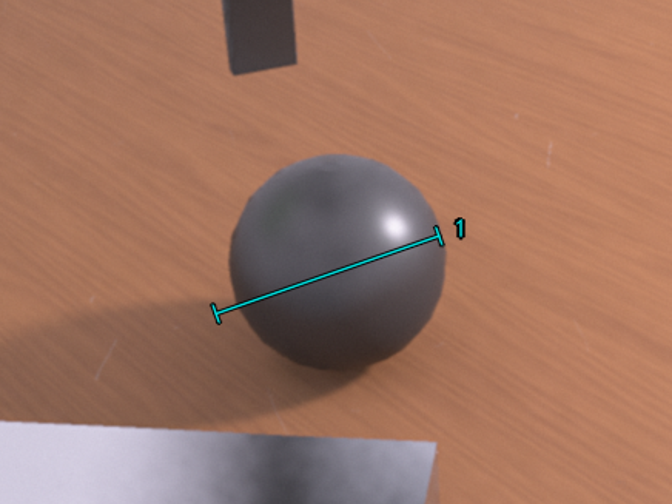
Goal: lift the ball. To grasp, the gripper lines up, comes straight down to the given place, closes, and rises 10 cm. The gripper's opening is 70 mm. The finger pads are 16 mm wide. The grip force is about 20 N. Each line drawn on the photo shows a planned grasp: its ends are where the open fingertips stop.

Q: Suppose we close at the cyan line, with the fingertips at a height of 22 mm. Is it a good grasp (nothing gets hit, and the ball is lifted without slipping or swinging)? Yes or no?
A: Yes
